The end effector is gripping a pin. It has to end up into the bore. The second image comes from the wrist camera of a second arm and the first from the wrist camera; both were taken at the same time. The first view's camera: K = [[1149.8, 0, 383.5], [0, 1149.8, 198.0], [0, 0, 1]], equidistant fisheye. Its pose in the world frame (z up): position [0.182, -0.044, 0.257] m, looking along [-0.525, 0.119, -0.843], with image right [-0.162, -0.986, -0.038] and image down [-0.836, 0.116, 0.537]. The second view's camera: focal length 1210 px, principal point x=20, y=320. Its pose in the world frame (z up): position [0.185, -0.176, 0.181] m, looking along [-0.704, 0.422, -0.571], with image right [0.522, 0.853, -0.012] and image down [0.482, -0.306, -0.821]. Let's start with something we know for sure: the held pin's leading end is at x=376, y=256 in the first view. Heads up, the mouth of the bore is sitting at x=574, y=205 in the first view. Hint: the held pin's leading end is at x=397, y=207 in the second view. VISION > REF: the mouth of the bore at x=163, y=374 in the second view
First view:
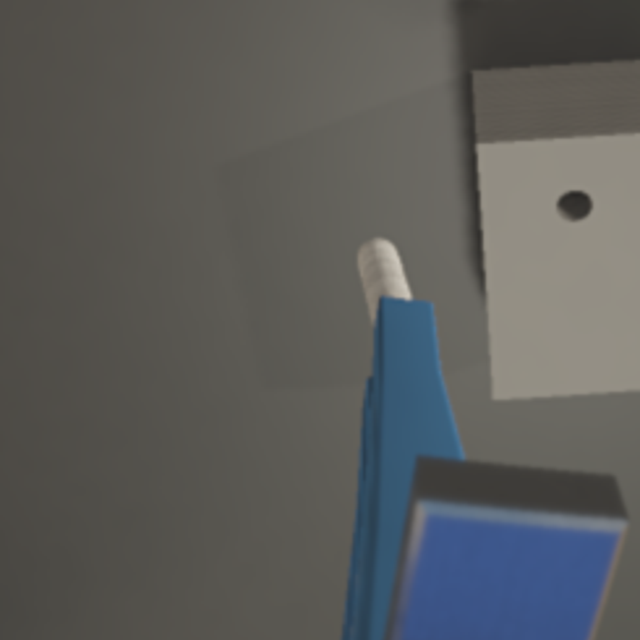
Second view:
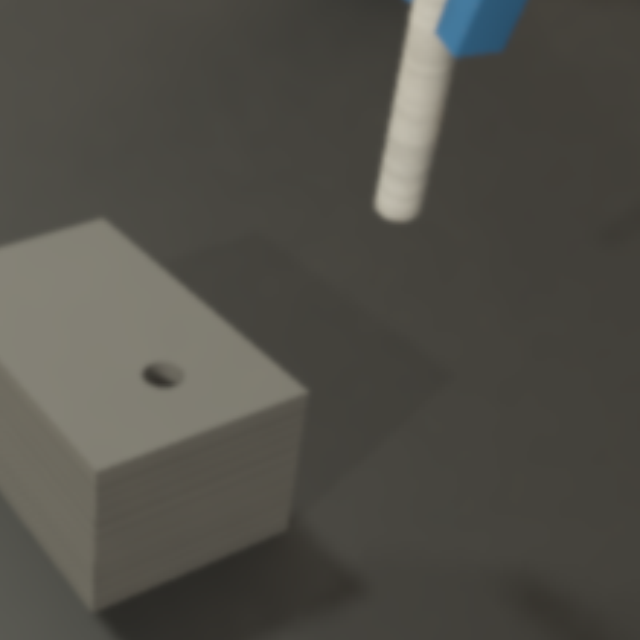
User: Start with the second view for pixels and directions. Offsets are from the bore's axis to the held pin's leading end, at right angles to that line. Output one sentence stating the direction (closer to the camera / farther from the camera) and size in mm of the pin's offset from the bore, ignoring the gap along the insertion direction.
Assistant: The pin is 20 mm farther from the camera.
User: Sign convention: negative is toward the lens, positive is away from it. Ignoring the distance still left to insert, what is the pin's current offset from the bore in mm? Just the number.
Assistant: 20
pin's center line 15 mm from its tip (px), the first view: x=385, y=288
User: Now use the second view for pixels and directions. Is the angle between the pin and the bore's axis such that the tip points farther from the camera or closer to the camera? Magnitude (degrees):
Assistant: farther, 15 degrees
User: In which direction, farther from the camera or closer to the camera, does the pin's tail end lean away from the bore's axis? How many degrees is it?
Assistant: closer, 15 degrees
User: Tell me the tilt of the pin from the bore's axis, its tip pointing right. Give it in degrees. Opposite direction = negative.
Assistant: 1
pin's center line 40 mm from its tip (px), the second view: x=435, y=28
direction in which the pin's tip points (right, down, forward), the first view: [-0.12, -0.36, 0.93]
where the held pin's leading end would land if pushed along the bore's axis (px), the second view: x=372, y=343
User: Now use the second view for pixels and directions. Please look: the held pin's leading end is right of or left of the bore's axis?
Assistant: right
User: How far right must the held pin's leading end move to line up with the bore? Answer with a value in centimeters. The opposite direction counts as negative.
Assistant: -4.0
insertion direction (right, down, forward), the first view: [0.04, -0.54, 0.84]
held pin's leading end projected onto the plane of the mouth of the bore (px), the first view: x=382, y=175
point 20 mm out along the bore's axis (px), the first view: x=583, y=256
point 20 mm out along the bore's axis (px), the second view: x=169, y=289
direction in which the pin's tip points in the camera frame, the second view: [0.08, 0.66, 0.75]
